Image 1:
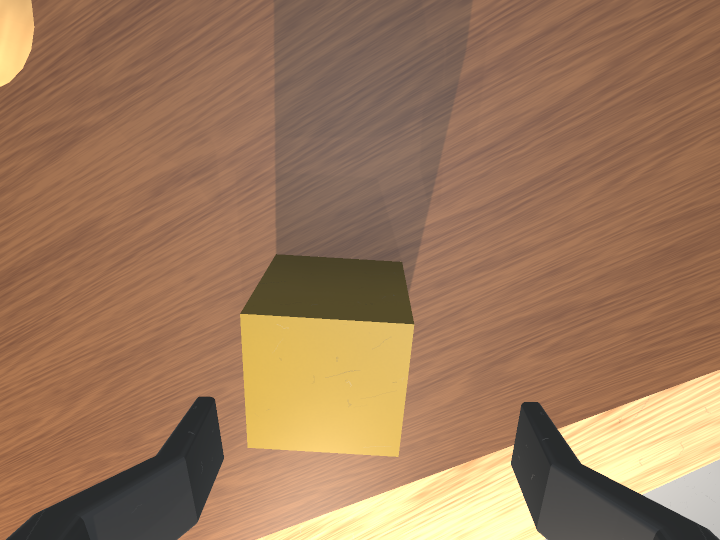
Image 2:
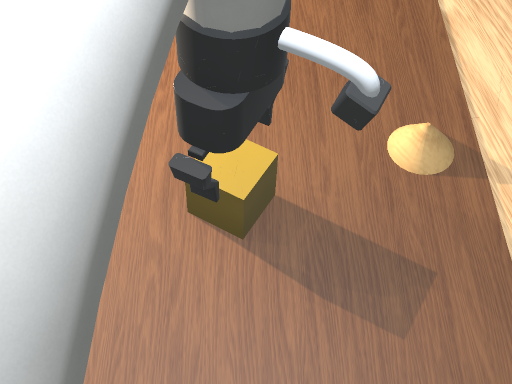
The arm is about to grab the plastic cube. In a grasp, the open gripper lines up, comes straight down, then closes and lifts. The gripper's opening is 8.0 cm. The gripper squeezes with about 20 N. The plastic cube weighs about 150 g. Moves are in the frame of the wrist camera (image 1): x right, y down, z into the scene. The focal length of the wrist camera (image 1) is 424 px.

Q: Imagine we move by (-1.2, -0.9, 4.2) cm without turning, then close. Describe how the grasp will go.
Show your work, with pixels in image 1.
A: Open fingertips: (225, 364) and (441, 367)
Their height above the table: 4.2 cm
Way in: clear.
The fingers overlap it by 1.3 cm from their tips.
Width at the pads: 5.5 cm
Once gripped, the pads press on it head-on.
Weight: about 150 g
Center of mass: (331, 346), 0.1 cm horizontally from the middle of where it's gripped
The pads can hold that.
Answer: It's held firmly, and lifts cleanly.

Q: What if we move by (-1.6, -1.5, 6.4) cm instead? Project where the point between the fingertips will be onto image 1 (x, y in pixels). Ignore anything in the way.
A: (327, 339)

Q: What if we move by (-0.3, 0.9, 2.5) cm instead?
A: (357, 430)
